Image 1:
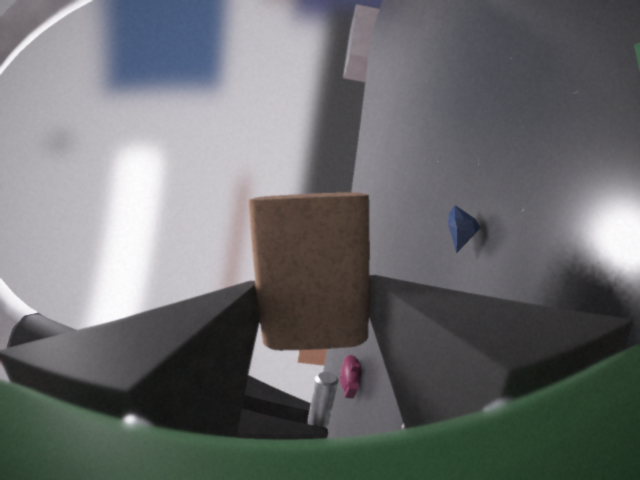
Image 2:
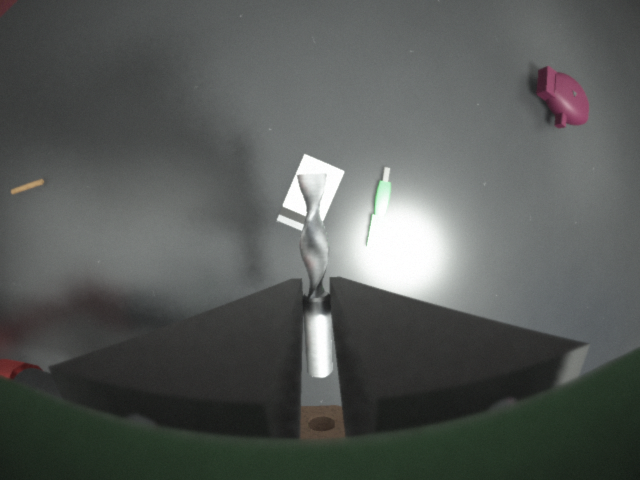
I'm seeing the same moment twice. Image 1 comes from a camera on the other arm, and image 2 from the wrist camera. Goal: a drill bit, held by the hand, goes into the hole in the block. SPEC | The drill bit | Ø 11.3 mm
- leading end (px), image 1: [327, 377]
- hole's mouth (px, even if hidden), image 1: [324, 327]
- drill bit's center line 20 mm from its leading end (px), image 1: [321, 406]
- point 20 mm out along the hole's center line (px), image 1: [325, 363]
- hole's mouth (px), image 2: [321, 422]
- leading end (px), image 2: [319, 371]
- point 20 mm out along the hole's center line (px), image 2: [320, 387]
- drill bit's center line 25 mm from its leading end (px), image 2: [317, 322]
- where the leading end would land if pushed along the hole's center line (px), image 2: [321, 421]
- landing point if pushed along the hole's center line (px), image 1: [325, 327]
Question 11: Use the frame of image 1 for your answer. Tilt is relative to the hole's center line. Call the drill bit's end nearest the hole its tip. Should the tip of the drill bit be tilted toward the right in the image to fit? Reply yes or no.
no
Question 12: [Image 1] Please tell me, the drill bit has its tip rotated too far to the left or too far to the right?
Too far to the right.
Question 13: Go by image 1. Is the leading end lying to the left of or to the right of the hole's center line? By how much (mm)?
0 mm
